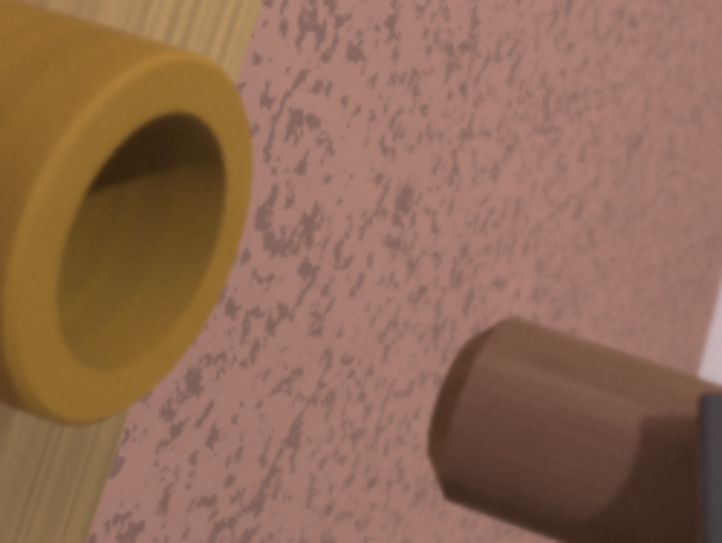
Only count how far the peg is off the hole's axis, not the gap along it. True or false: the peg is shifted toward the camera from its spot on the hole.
False
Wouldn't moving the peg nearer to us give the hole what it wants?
Yes
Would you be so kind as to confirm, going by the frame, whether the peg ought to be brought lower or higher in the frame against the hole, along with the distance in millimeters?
Higher, 2.9 mm
